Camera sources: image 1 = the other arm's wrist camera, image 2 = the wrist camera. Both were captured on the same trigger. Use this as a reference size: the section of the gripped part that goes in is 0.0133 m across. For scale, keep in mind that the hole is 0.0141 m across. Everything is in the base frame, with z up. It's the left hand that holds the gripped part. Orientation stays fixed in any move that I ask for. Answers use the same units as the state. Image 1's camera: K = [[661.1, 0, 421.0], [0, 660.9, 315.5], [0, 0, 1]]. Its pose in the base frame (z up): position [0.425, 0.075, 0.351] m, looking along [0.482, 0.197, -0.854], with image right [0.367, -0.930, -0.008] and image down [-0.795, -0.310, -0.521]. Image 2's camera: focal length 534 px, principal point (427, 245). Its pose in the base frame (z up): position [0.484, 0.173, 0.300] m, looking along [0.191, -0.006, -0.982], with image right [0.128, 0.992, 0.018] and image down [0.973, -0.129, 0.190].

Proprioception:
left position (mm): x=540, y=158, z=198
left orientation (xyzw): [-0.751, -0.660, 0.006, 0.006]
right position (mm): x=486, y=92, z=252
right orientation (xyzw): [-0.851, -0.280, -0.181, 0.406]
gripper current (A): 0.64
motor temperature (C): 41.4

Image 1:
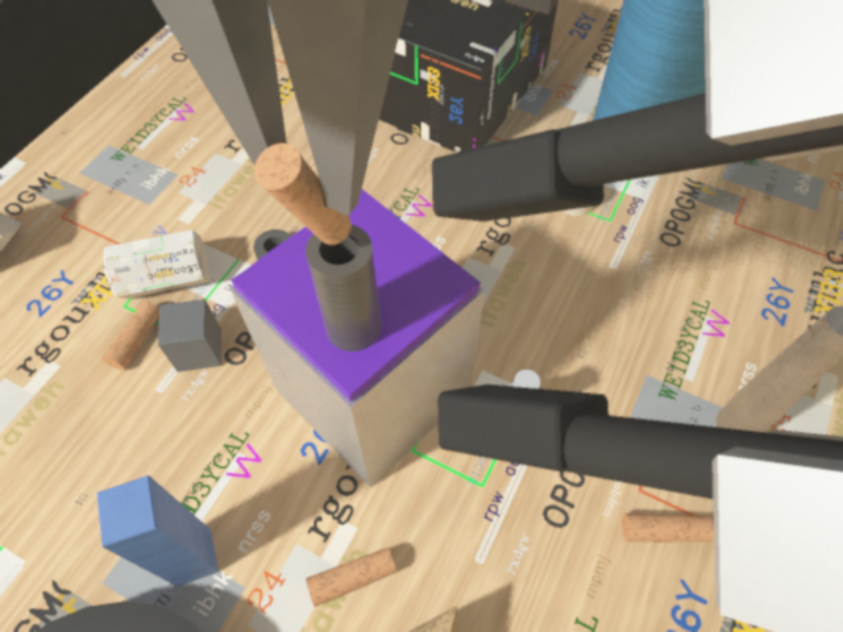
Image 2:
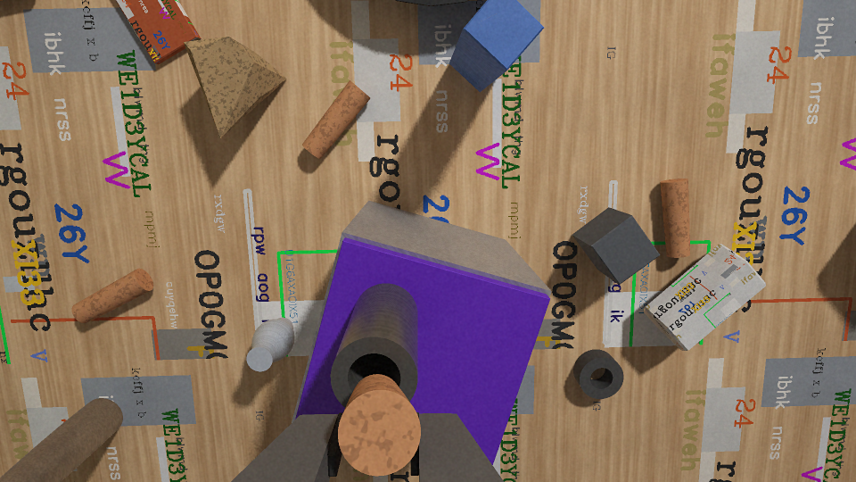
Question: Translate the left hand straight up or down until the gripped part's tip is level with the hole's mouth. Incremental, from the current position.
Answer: x=0, y=0, z=-10
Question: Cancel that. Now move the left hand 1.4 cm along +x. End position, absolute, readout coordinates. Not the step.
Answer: x=554, y=158, z=198
